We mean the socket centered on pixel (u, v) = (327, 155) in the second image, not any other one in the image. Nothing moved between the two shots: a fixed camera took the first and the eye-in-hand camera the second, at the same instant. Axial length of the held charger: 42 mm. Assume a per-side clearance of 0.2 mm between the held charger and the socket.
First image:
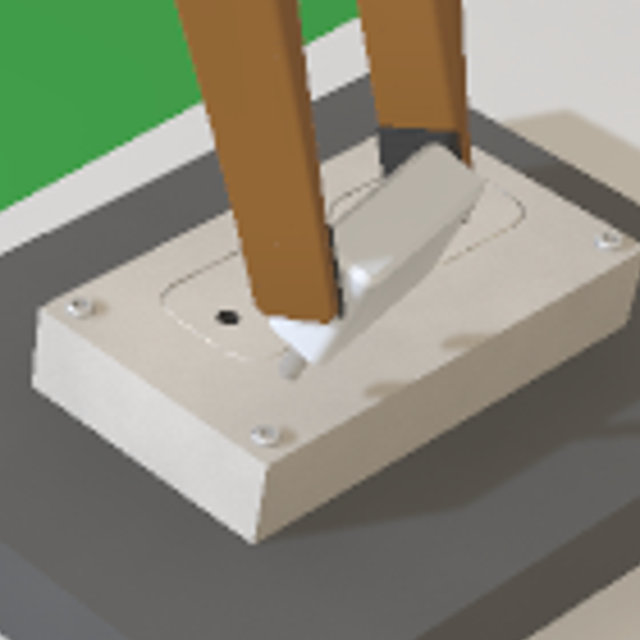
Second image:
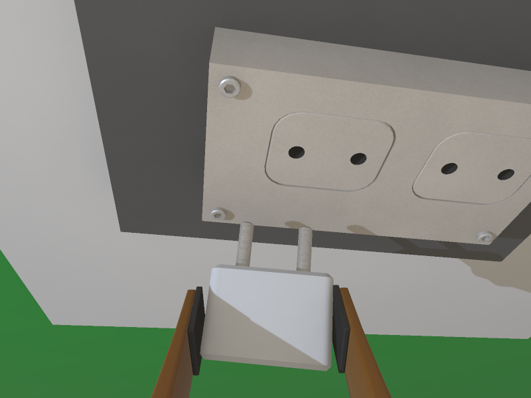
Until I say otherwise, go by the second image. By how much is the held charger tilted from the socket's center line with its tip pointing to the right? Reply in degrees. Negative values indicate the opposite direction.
8.1

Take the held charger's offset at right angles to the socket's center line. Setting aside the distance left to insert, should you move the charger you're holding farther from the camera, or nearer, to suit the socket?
Nearer

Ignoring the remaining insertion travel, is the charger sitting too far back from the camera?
Yes.

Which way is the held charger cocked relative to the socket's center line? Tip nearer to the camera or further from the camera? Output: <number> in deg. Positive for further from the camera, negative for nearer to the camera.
-18.8

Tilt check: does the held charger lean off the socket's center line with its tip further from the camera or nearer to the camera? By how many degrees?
nearer, 18.8°

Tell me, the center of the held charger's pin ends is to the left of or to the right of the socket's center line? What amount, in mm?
left, 17.9 mm

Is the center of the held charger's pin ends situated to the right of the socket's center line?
no

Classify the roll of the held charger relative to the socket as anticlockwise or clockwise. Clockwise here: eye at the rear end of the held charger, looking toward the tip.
anticlockwise

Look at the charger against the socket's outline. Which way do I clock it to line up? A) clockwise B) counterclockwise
A
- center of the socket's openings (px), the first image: (262, 299)
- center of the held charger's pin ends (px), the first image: (318, 346)
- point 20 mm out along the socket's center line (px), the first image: (276, 214)
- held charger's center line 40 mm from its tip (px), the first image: (400, 215)
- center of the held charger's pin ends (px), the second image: (276, 225)
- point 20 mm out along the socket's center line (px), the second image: (336, 206)
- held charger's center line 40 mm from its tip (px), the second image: (265, 357)
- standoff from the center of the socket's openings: 8.8 mm
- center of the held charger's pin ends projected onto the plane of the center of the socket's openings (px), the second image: (275, 205)
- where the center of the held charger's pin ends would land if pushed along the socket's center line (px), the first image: (312, 383)

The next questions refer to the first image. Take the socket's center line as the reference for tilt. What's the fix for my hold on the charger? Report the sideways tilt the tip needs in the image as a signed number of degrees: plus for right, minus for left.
14.1°

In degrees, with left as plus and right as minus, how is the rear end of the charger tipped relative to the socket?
-14.1°
